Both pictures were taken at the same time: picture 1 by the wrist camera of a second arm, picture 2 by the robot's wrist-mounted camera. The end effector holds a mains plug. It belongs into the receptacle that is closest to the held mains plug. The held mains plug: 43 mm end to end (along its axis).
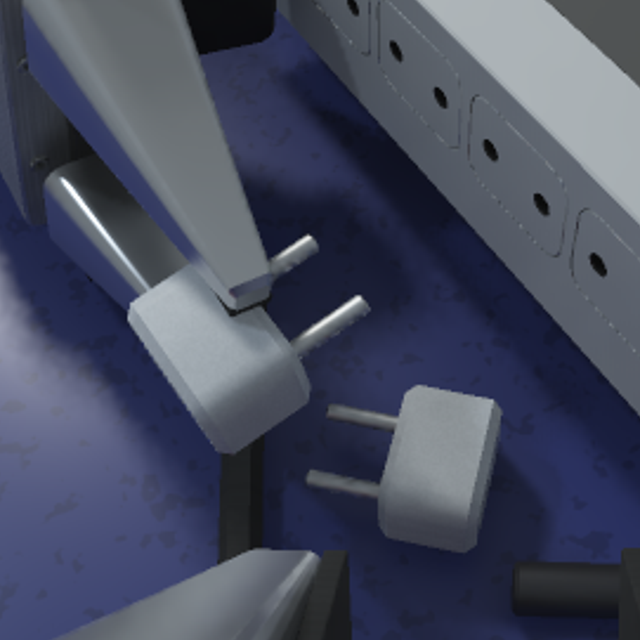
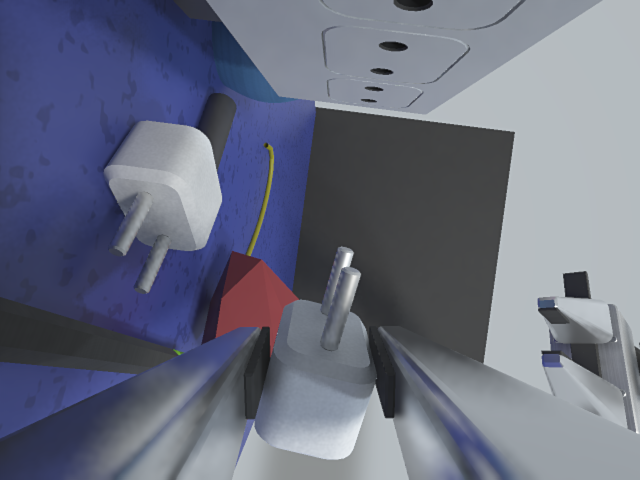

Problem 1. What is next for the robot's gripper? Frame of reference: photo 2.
Swing the mains plug's rear end 8 deg to the right, pivoting on its tip. Roll it 3 deg anticlockwise, as seen from its rear end. Move the mains plug 2.1 mm to the right and 1.6 mm further from the camera. Then push it straight in.
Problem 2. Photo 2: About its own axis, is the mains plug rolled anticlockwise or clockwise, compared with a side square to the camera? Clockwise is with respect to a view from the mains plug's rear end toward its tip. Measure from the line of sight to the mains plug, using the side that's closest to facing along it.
clockwise
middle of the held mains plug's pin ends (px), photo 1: (339, 271)
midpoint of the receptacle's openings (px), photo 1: (515, 177)
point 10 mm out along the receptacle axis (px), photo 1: (479, 196)
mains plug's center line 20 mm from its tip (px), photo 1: (261, 324)
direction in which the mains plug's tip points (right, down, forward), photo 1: [0.79, -0.55, 0.27]
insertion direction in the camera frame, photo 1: [0.81, -0.46, 0.38]
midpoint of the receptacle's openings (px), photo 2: (386, 60)
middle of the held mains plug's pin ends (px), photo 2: (348, 258)
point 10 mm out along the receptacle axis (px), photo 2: (380, 107)
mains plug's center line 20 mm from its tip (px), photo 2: (326, 332)
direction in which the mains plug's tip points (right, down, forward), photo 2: [0.26, -0.94, -0.21]
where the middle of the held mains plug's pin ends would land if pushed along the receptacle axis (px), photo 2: (377, 57)
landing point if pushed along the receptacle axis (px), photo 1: (511, 179)
